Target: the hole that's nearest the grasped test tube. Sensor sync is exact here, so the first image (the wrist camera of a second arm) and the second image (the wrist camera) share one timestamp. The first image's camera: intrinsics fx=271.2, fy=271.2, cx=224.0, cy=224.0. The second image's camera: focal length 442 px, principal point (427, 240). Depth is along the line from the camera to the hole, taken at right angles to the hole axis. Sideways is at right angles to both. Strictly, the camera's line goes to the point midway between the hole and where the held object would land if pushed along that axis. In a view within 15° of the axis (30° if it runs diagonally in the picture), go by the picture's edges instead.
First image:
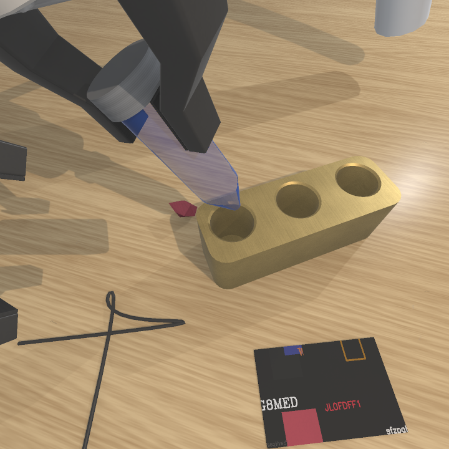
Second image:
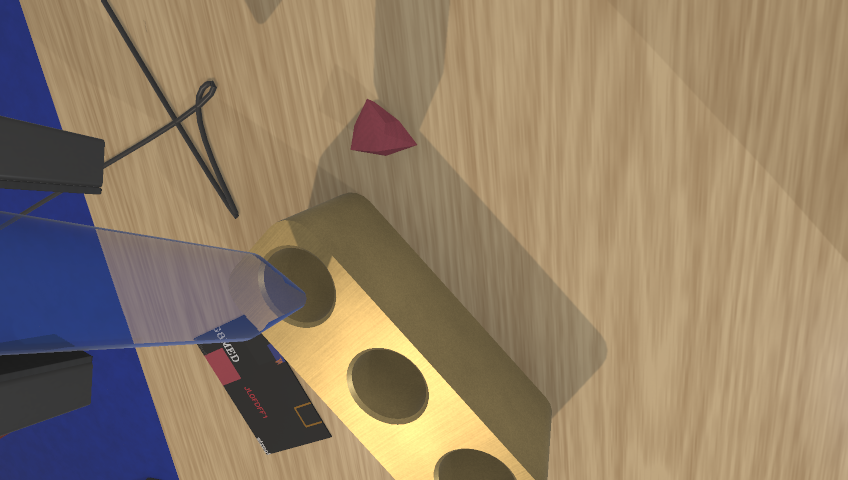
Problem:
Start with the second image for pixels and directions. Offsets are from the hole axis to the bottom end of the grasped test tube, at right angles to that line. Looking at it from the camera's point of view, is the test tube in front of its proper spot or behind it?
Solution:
front

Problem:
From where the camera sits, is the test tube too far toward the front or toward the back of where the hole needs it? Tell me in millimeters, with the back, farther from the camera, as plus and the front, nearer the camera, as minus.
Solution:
-5 mm

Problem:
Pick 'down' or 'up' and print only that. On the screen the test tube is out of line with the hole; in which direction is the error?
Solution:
down

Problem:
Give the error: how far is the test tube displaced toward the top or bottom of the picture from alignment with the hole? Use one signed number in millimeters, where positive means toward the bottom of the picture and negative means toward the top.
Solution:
+4 mm

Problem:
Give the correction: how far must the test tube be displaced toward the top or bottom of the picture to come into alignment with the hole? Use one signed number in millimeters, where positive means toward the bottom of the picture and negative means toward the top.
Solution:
-4 mm

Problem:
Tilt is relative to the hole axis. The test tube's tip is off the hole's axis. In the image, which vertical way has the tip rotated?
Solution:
Down

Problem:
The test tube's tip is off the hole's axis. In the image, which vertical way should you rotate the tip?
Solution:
Up

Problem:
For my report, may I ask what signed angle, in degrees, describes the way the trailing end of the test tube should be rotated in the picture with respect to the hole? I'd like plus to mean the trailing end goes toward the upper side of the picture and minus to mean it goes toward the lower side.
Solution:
-27°
